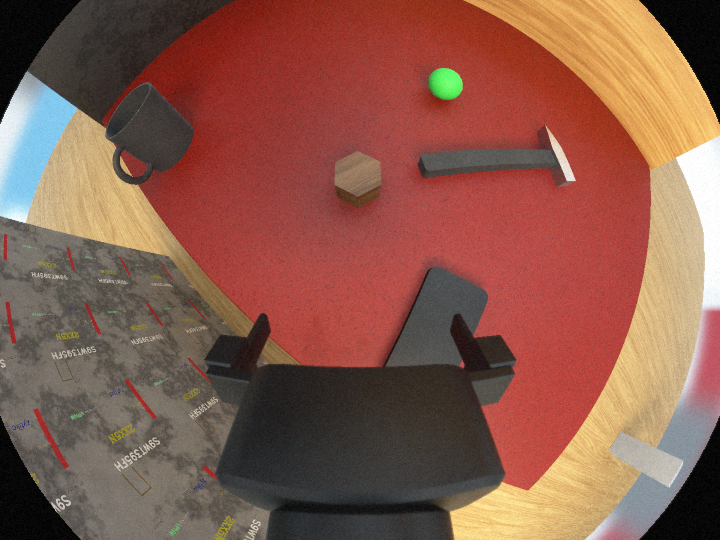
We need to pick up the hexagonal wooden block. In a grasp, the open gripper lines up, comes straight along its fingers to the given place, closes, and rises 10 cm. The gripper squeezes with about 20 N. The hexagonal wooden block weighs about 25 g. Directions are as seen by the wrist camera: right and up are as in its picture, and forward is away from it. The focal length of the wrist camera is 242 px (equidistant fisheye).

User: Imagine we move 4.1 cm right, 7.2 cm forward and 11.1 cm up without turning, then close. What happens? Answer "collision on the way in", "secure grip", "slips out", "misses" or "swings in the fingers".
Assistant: collision on the way in

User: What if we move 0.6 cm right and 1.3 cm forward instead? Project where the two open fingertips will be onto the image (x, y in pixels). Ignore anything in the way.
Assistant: (285, 318) and (452, 318)

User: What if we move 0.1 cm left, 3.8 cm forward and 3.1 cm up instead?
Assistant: (286, 269) and (432, 270)

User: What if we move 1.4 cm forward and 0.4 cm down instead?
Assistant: (277, 323) and (442, 323)

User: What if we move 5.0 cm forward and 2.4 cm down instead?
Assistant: (293, 338) and (427, 338)
